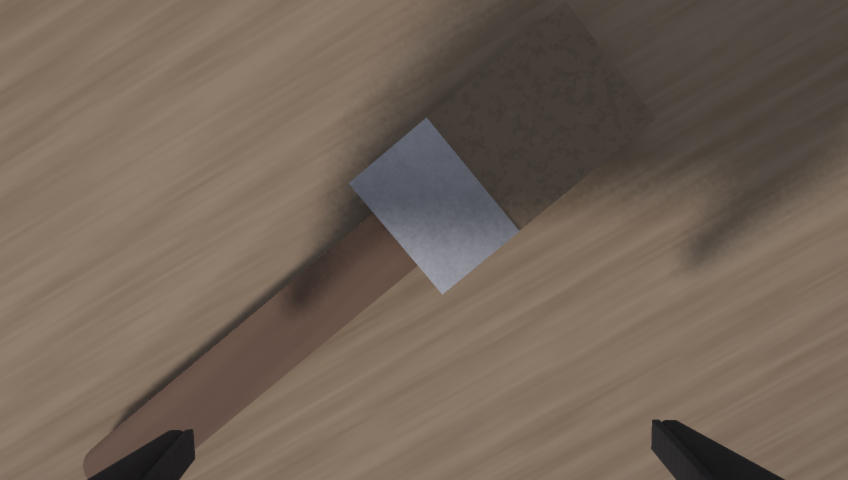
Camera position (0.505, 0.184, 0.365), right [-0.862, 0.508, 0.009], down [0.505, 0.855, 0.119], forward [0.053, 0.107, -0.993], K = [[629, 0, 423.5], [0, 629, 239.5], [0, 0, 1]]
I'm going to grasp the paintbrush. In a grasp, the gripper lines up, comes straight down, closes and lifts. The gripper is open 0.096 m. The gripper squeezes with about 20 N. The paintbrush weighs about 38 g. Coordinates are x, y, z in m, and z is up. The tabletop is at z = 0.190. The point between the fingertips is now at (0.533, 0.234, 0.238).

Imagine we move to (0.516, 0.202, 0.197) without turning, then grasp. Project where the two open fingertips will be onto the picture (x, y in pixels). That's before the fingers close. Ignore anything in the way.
(239, 244) and (595, 237)

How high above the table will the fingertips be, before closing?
0.007 m

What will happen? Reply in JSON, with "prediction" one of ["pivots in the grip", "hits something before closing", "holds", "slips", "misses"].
{"prediction": "holds"}
